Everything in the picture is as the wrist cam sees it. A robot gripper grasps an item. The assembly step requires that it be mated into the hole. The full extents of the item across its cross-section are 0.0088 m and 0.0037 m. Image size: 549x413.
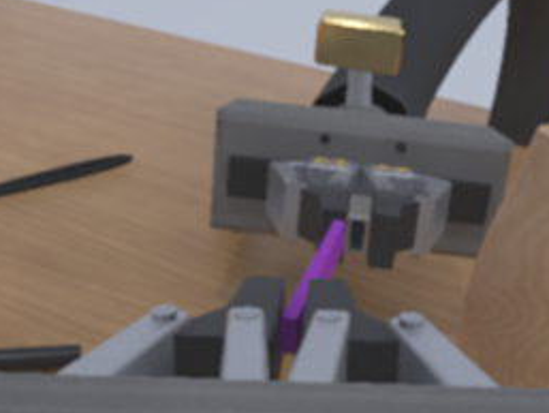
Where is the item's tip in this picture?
[339, 233]

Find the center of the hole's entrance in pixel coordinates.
[357, 235]

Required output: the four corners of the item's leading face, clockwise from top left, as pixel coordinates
[333, 220], [345, 221], [344, 247], [333, 246]

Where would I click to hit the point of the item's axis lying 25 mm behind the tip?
[325, 261]

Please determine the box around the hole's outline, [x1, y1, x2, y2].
[348, 220, 366, 250]

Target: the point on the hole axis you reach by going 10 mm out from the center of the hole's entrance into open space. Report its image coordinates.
[356, 245]

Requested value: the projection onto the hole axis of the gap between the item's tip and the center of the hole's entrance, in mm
0

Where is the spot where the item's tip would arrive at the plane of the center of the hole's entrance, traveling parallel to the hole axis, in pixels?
[339, 233]

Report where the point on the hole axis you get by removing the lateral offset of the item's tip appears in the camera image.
[357, 235]

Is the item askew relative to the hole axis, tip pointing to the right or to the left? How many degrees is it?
5 degrees right

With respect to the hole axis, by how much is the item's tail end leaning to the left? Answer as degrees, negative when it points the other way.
5

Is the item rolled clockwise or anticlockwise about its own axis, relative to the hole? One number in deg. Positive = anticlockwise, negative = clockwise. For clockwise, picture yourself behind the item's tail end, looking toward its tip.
5

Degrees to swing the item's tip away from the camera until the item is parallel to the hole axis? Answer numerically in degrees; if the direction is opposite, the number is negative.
2

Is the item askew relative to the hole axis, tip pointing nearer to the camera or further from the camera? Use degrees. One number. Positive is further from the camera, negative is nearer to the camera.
-2
